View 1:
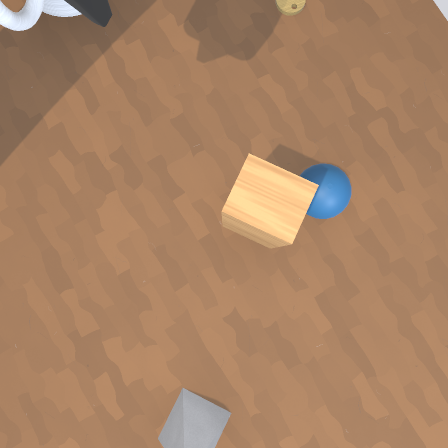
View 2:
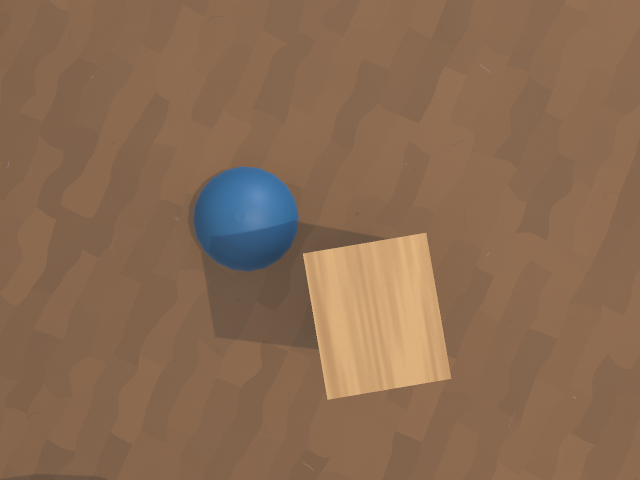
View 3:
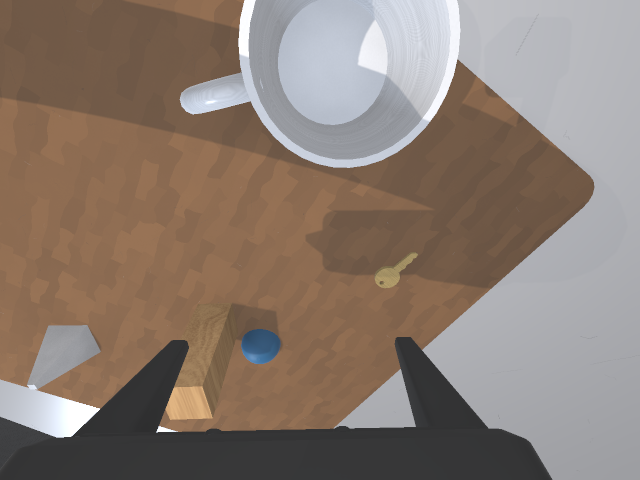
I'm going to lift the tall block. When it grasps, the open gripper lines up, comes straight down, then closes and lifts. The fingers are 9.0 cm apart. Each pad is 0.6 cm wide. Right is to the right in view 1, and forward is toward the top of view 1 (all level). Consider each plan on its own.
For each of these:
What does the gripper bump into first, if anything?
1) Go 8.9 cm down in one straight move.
Nothing
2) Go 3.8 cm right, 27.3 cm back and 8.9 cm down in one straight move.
The tall block
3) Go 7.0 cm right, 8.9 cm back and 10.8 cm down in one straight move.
The tall block
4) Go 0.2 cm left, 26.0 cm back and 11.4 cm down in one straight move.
The tall block
